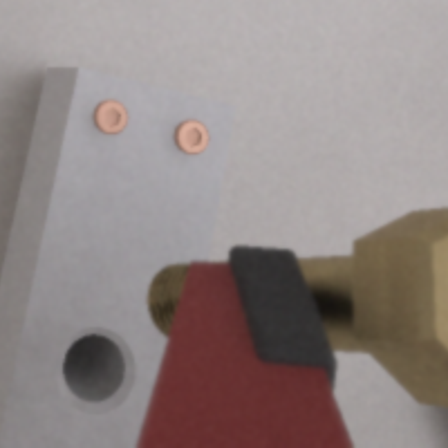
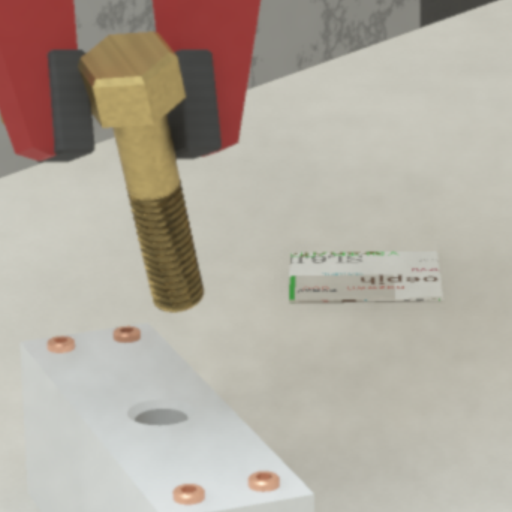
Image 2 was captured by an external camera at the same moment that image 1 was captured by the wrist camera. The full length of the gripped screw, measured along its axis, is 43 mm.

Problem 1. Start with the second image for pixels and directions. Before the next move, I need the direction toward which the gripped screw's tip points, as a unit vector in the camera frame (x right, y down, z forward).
[0.18, 0.81, 0.56]

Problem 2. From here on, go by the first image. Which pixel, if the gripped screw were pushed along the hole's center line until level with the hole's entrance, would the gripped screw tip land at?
[125, 262]

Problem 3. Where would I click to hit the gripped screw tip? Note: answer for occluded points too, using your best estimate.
[176, 302]

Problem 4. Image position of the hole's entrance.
[95, 370]

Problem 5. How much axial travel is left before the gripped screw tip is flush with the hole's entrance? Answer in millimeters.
24 mm

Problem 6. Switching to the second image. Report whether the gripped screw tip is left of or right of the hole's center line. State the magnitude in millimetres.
3 mm right

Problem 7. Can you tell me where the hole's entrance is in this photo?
[161, 412]

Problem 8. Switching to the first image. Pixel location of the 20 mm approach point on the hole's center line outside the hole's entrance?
[133, 422]

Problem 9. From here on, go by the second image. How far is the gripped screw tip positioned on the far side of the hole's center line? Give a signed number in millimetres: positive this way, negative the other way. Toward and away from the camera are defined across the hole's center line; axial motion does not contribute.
-13

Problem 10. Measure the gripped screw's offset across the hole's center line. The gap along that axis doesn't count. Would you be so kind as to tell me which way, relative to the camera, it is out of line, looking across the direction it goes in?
Toward the camera

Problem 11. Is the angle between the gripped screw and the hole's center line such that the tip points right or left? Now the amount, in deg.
8.5° right

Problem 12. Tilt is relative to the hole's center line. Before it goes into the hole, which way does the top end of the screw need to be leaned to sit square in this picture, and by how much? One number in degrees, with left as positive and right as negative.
-8.5°

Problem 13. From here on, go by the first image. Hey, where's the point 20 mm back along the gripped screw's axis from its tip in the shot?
[293, 303]

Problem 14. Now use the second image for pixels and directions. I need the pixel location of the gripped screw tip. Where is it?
[178, 296]

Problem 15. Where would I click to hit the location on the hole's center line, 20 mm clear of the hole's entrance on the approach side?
[156, 289]

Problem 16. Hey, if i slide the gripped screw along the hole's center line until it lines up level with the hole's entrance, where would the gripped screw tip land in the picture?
[183, 446]

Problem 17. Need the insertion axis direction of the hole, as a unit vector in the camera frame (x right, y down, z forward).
[0.04, 0.96, 0.28]

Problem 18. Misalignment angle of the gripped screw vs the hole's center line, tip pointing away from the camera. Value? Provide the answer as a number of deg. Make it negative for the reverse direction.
18.4

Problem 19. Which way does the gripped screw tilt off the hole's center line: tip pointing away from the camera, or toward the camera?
Away

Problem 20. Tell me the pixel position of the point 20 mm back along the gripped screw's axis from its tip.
[154, 188]
